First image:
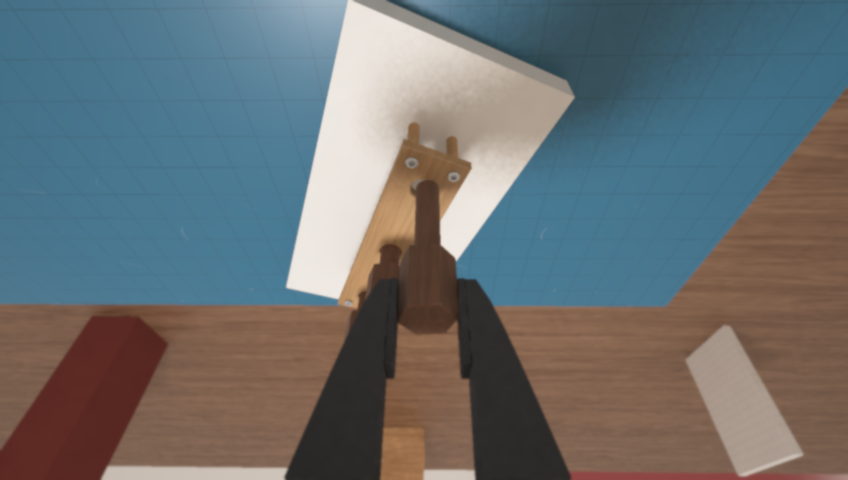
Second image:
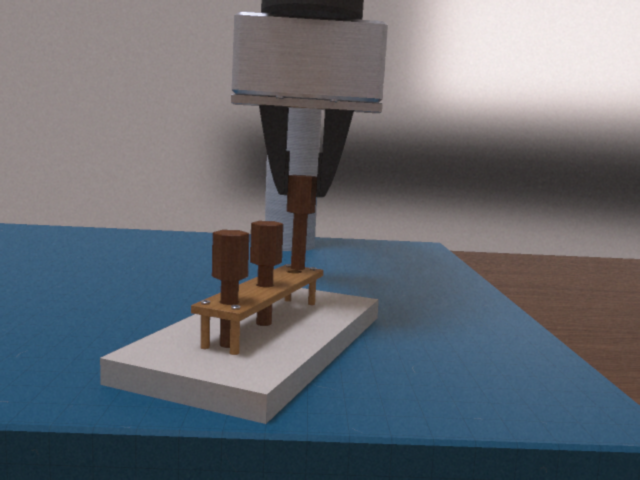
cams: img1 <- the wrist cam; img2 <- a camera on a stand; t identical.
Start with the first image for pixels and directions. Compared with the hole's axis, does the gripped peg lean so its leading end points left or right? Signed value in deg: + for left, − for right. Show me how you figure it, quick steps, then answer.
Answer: Leading end at (427, 189)
50 mm back along its center line: (427, 287)
If it were straight, that would be at (425, 289)
The difference has a component of 1.8 px right
At about 3.09 px/mm, that's 1.8 / 3.09 = 0.6 mm
Its tail end leans asin(0.6 / 50) = 1° that way, so its leading end points left
Answer: 1
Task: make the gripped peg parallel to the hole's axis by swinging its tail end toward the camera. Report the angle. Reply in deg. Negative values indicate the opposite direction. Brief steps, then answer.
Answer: Leading end at (427, 189)
50 mm back along its center line: (427, 287)
If it were straight, that would be at (425, 289)
The difference has a component of 1.7 px toward the camera
At about 1.78 px/mm, that's 1.7 / 1.78 = 1.0 mm
Its tail end leans asin(1.0 / 50) = 1° that way, so its leading end points away from the camera
Answer: -1
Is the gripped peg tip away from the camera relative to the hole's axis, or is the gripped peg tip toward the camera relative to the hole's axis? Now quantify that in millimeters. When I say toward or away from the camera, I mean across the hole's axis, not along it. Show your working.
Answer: The first image: leading end at (427, 189), hole at (421, 189)
The second image: leading end at (297, 268), hole at (293, 271)
Let g be the gap along the axis, d the offset away from the first image's camera, and s the offset to the right in the first image
s ≈ 2.3 mm
In the first image it looks -0.3 mm out along the axis: 0.65 g + 0.76 d - 0.01 s = -0.3
In the second image it looks 2.1 mm out along the axis: 0.97 g - 0.22 d - 0.01 s = 2.1
Solving: g = 1.8 mm, d = -1.9 mm
Answer: toward, 1.9 mm
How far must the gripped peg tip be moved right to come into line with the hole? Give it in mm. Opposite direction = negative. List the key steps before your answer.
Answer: Leading end at (427, 189), hole at (421, 189)
Gap along the axis ≈ 1.8 mm
Pushed straight in, it lands at (427, 186)
Its miss has a component of 5.6 px right
Scale that way ≈ 2.4 px/mm
Offset = 5.6 / 2.4 = 2.3 mm
Answer: -2.3
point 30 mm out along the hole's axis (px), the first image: (420, 243)
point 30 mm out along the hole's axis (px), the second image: (295, 227)
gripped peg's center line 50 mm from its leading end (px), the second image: (301, 194)
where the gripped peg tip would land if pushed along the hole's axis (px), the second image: (297, 271)
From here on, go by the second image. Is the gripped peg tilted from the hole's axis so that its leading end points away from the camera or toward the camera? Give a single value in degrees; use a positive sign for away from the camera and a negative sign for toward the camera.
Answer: -1
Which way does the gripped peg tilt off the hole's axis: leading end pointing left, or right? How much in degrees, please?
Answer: left, 1°
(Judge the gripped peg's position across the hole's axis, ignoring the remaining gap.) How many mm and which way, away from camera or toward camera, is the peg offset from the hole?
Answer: 1.7 mm away from the camera.
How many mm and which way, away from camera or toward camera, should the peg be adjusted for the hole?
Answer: 1.7 mm toward the camera.
